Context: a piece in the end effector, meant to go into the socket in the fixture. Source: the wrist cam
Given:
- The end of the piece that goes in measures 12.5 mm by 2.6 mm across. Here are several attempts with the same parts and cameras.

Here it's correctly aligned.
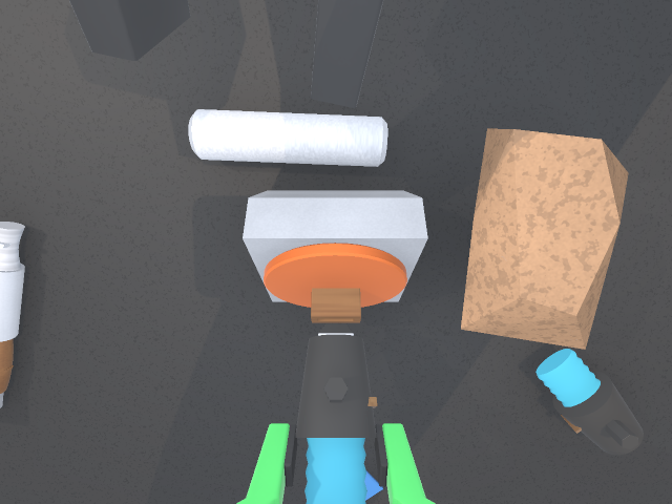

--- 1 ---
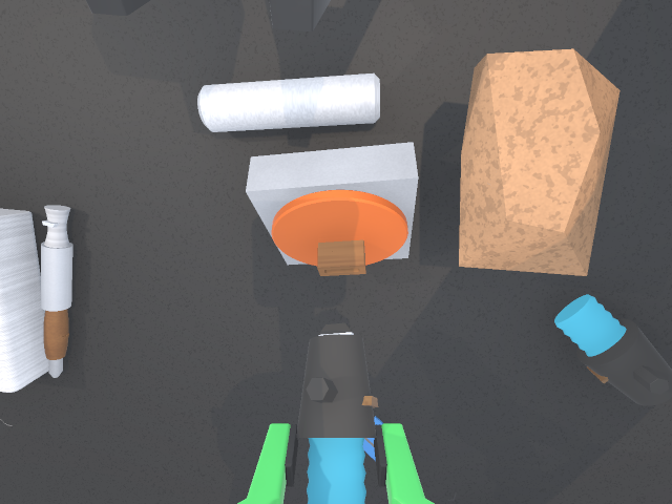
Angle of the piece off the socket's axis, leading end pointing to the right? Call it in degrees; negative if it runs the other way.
0

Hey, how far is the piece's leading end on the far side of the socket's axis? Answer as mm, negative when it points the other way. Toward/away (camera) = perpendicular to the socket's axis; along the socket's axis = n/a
2.5

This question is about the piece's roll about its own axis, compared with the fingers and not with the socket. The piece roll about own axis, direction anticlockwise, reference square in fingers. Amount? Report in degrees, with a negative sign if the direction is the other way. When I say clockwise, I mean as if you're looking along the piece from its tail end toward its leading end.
18

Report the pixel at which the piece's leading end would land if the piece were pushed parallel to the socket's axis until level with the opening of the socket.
x=335, y=273

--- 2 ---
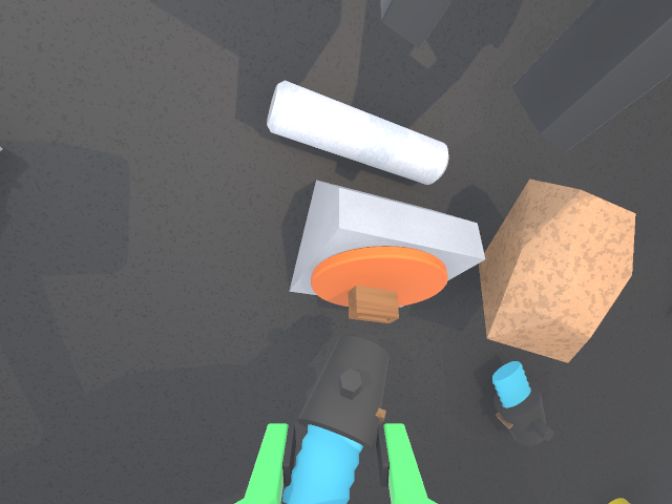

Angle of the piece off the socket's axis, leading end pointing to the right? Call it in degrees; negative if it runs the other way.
18

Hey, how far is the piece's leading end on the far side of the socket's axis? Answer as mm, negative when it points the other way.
-0.4

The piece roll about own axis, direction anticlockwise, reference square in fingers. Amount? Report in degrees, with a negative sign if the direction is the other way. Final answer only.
-2

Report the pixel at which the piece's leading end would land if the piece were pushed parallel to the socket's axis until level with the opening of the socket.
x=366, y=318

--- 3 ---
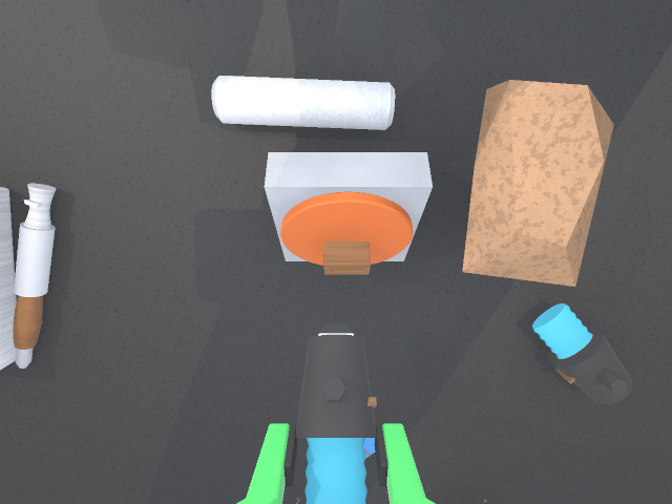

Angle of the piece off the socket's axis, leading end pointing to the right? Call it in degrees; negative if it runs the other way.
0

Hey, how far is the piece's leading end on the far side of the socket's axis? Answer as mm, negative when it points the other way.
-1.3

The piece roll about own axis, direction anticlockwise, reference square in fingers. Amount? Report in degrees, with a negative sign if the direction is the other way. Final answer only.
2

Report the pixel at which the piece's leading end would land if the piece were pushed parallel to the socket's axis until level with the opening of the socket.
x=335, y=269

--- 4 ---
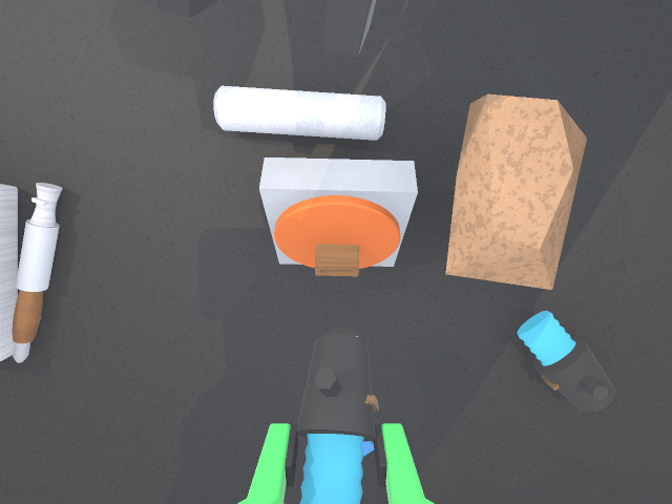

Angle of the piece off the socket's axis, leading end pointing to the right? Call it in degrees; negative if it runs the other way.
3

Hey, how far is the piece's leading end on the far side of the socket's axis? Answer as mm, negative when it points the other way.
-0.4

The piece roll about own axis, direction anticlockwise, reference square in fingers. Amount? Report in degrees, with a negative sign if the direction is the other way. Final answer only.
13

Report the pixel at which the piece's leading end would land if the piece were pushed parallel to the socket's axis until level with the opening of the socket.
x=343, y=271

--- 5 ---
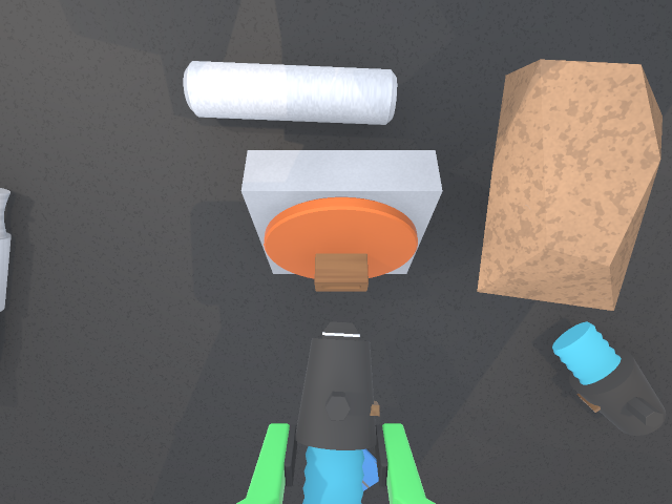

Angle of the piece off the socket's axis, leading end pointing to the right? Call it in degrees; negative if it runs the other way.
3

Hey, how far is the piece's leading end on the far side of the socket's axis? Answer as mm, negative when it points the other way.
4.8

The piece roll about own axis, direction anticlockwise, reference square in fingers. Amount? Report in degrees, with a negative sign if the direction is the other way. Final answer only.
0

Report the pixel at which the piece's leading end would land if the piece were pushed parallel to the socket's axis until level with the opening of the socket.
x=341, y=292
